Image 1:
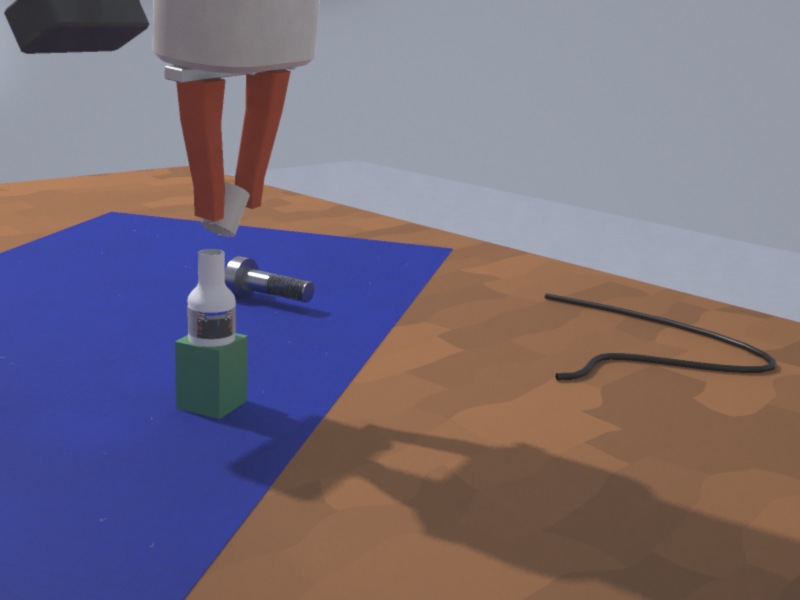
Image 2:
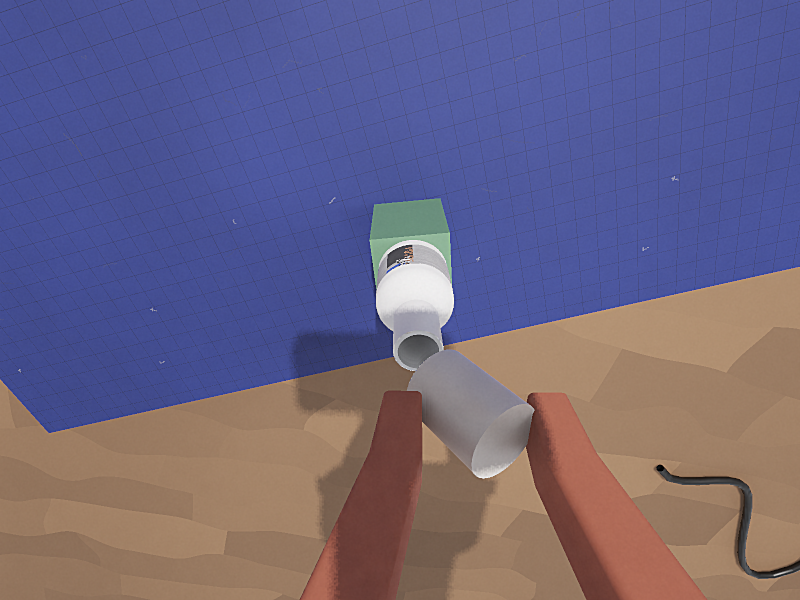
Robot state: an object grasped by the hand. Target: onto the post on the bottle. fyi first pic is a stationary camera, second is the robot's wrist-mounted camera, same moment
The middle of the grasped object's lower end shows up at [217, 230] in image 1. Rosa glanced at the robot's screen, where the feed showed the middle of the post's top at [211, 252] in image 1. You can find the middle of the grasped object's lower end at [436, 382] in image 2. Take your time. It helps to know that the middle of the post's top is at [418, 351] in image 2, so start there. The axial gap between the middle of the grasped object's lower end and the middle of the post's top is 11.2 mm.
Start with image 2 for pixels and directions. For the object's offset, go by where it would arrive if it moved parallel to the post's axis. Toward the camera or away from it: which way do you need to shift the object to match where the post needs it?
Toward

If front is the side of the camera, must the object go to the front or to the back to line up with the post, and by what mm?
To the front, 1.4 mm.

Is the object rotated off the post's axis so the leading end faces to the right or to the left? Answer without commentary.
left

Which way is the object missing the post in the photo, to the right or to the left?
It's missing it to the right.

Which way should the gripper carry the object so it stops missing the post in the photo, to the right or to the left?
It should carry it to the left.
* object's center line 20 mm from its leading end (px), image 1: [230, 195]
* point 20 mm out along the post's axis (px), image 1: [211, 214]
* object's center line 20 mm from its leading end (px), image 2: [493, 431]
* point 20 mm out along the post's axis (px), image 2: [422, 403]
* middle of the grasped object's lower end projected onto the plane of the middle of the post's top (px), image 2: [433, 354]
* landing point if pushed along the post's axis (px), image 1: [217, 250]
